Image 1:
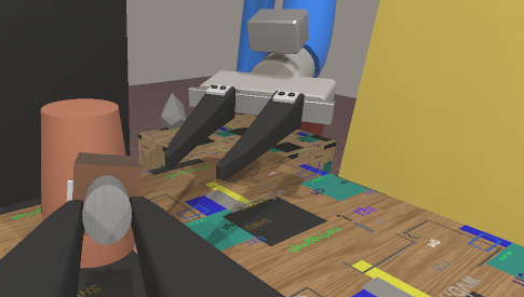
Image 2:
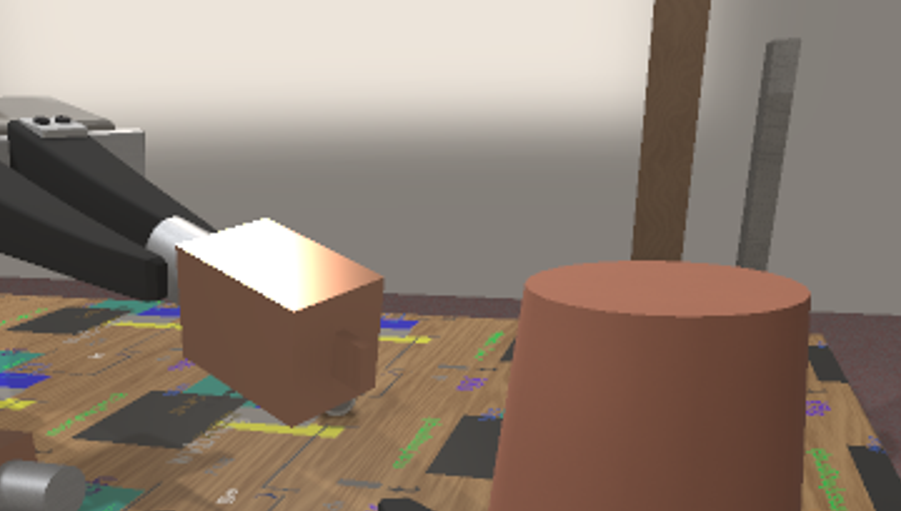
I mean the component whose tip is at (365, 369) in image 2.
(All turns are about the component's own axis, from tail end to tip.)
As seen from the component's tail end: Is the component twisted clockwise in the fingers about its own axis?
Yes
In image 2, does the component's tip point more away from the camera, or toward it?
Toward
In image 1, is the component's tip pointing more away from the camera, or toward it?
Away
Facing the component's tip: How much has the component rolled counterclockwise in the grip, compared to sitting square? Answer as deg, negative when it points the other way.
6
